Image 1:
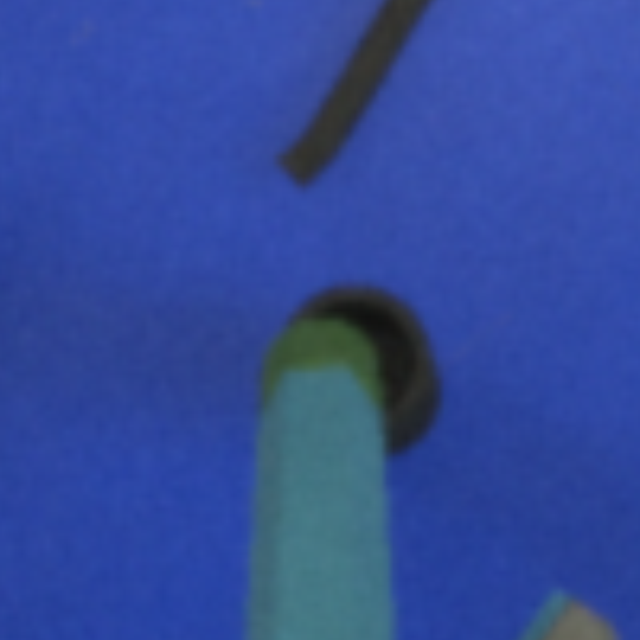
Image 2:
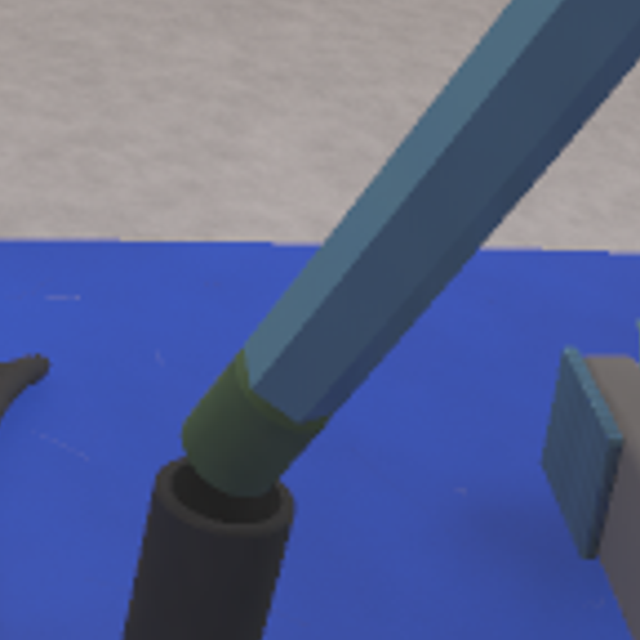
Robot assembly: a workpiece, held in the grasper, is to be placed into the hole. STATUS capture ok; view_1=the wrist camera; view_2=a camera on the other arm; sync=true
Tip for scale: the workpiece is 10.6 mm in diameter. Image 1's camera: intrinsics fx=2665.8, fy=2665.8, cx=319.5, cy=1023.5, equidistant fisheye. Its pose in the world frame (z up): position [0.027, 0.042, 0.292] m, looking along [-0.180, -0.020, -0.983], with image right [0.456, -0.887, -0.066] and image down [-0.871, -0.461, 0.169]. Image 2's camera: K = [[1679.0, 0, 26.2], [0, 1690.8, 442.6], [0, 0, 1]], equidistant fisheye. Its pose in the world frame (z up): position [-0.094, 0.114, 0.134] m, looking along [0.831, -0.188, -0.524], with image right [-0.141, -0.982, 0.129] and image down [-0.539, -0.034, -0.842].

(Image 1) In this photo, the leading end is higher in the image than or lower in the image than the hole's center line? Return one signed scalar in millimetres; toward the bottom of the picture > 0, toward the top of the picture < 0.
1.3

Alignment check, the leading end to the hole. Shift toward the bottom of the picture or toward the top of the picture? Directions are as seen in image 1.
up

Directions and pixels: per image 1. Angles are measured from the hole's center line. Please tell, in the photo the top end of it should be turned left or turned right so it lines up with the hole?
left

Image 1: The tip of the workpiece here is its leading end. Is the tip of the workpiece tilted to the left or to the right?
The tip is tilted to the left.

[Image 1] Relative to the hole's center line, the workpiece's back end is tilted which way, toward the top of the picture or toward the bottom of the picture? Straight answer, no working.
down

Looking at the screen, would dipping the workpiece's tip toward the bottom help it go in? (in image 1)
Yes
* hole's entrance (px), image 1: (353, 360)
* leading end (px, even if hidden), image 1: (319, 370)
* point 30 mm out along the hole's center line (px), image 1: (333, 331)
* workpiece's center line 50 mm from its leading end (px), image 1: (319, 601)
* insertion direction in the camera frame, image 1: [0.07, -0.17, 0.98]
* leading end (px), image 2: (224, 457)
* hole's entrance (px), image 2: (226, 491)
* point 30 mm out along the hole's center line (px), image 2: (287, 216)
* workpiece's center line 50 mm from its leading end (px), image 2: (526, 90)
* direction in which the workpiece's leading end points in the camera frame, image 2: [-0.40, 0.58, 0.71]
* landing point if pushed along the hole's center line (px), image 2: (213, 504)
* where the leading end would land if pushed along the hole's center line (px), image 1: (323, 374)

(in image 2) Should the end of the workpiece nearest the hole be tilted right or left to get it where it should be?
right

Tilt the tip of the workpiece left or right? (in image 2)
Right
